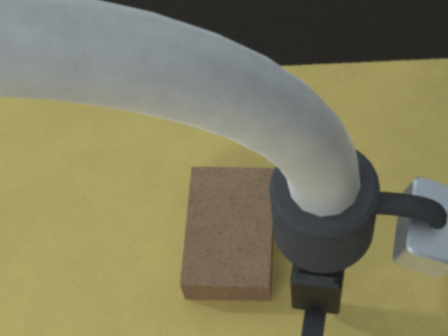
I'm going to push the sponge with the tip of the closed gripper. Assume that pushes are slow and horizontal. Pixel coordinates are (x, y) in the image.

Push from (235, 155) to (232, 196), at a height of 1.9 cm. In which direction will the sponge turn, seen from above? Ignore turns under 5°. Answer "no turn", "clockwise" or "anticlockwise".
no turn
